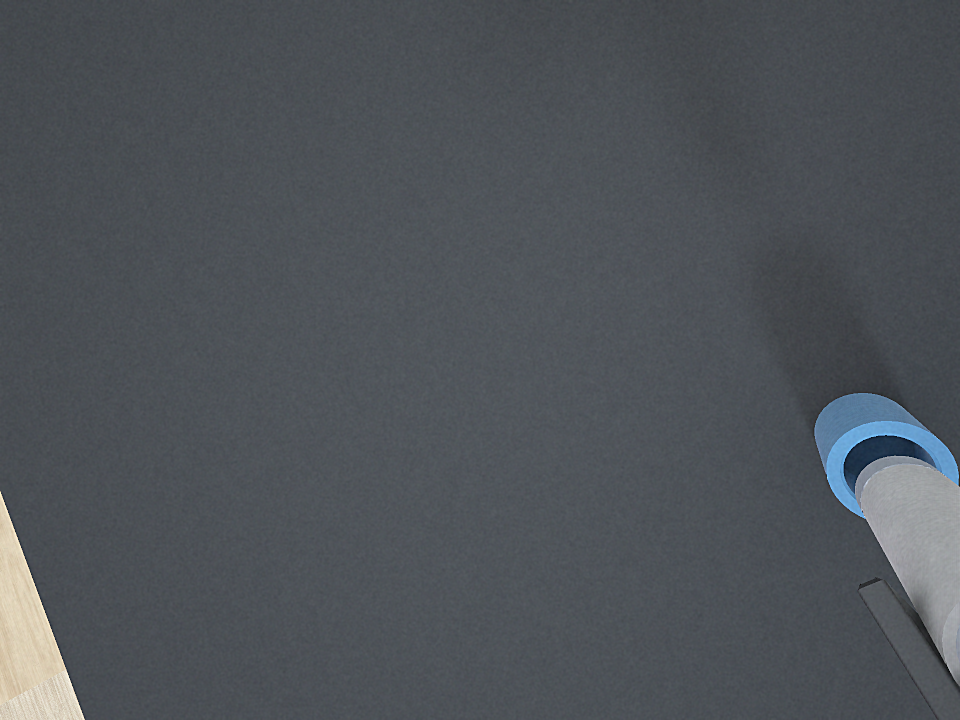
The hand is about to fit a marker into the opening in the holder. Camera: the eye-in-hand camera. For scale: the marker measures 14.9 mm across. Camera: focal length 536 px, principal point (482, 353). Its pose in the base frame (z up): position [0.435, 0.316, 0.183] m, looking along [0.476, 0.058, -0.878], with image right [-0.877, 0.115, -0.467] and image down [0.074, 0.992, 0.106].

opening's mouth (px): (889, 473)
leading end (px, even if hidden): (900, 493)
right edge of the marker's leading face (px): (944, 499)
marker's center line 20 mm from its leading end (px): (928, 525)
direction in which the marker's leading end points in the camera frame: [0.47, -0.03, 0.88]
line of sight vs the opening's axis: 19 degrees
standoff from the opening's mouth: 22 mm
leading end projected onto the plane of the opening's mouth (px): (879, 461)
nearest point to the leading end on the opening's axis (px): (912, 508)
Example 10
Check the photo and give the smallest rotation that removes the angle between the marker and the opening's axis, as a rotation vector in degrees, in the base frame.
[-5, 0, 0]
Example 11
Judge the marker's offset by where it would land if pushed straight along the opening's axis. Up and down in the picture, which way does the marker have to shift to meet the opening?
Down
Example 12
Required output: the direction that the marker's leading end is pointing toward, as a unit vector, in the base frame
[0.01, 0.08, -1.00]
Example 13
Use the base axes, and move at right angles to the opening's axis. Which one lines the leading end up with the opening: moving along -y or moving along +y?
+y
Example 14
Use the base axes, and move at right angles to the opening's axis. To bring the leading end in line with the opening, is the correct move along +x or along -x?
-x
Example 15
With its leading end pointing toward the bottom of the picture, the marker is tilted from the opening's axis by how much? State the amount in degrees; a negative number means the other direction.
5
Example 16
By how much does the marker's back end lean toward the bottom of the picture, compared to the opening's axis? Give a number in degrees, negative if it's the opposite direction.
-5
